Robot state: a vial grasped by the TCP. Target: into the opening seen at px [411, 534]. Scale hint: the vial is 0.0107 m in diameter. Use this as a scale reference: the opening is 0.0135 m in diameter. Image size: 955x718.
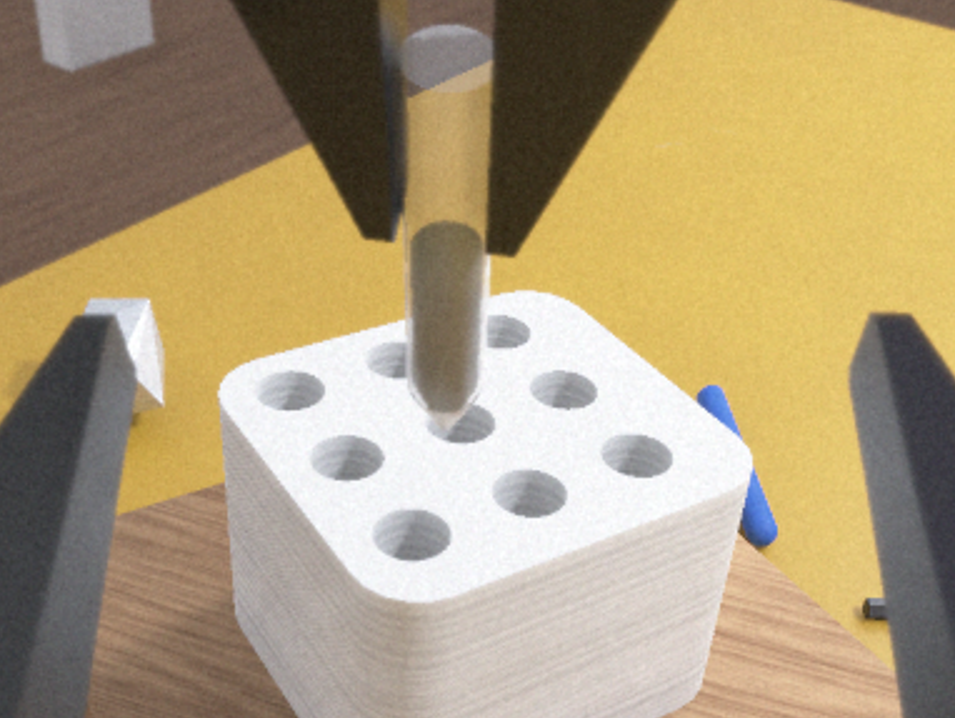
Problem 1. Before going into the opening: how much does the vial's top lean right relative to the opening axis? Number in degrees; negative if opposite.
-2
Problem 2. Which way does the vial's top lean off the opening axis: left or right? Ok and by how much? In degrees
2 degrees left
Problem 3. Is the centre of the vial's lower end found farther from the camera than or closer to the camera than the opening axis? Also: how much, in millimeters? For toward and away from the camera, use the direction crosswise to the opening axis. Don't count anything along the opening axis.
12.2 mm closer
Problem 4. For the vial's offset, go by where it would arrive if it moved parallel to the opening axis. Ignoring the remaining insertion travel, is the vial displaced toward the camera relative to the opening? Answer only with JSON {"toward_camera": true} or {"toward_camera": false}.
{"toward_camera": true}
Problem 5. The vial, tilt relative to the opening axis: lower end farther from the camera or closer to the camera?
Farther
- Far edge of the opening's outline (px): (413, 508)
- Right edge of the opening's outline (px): (451, 536)
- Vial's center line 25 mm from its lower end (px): (446, 310)
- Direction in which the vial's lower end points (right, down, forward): [-0.03, 0.55, 0.83]
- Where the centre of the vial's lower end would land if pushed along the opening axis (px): (436, 585)
